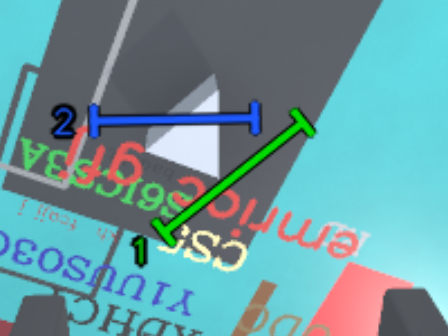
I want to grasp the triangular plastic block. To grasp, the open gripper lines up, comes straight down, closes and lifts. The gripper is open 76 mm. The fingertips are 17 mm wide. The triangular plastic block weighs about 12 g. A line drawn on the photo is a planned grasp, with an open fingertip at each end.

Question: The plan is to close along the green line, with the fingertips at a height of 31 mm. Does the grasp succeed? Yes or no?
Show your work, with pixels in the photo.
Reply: Open fingertips: (164, 232) and (302, 122)
Way in: clear.
Between the pads: nothing. They close 9 mm short of it.
Answer: No
